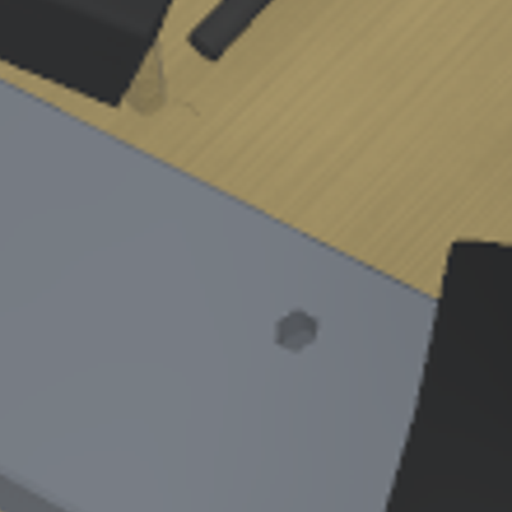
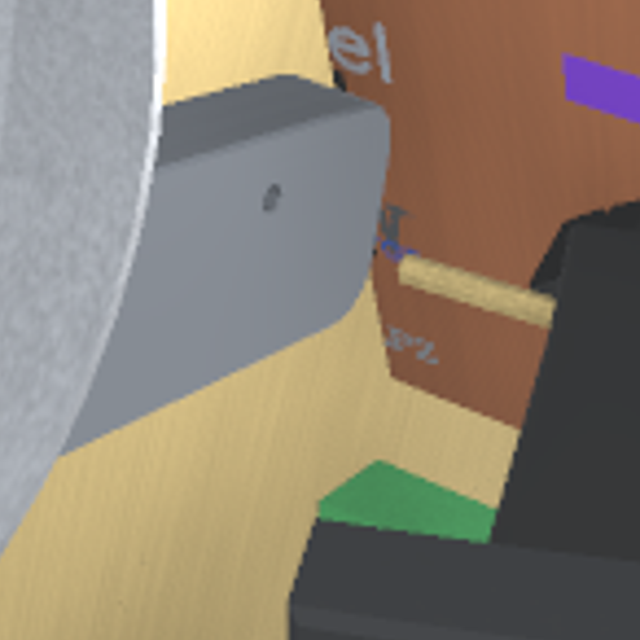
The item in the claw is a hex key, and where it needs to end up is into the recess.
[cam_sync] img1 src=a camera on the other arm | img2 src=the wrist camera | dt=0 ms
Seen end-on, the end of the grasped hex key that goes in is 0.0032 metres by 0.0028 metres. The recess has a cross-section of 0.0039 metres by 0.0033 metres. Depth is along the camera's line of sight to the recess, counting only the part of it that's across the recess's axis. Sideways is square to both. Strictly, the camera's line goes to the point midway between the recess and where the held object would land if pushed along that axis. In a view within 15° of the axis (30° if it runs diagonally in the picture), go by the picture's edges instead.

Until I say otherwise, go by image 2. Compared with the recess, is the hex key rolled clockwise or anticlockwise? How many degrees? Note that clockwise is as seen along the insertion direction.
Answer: Unclear from this view: somewhere between 10° clockwise and 22° anticlockwise. I'd look again from closer, or from another side.
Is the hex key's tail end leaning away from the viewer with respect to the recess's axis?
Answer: yes
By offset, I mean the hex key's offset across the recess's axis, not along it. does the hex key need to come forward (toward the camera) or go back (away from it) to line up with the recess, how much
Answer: back, 11.7 mm
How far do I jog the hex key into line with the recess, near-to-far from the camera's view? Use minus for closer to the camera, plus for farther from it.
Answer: +11.7 mm
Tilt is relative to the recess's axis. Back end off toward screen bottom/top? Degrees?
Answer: Toward screen top, 4°
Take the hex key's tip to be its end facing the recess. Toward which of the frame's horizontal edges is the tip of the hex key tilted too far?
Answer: Toward the bottom edge
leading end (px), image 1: (147, 99)
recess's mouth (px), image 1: (295, 329)
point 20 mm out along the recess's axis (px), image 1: (255, 217)
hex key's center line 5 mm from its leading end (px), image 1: (142, 71)
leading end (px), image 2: (402, 267)
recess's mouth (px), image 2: (272, 198)
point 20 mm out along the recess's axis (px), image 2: (417, 254)
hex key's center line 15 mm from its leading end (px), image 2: (536, 308)
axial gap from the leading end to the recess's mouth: 24.4 mm
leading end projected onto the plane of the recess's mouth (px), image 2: (217, 194)
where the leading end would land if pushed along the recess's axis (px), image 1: (205, 244)
